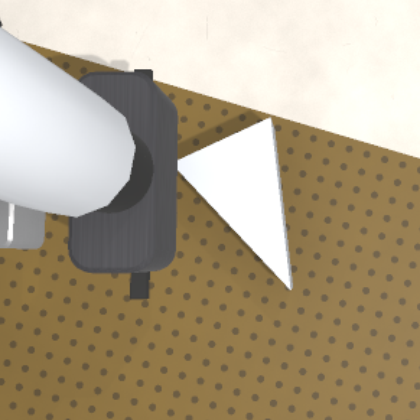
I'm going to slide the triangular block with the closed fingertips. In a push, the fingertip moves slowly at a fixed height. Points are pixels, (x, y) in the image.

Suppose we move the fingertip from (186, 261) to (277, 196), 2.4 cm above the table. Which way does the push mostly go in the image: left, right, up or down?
right

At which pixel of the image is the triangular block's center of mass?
(247, 192)

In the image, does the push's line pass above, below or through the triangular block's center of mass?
Below it

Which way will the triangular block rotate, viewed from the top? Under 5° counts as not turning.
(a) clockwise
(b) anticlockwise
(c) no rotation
b
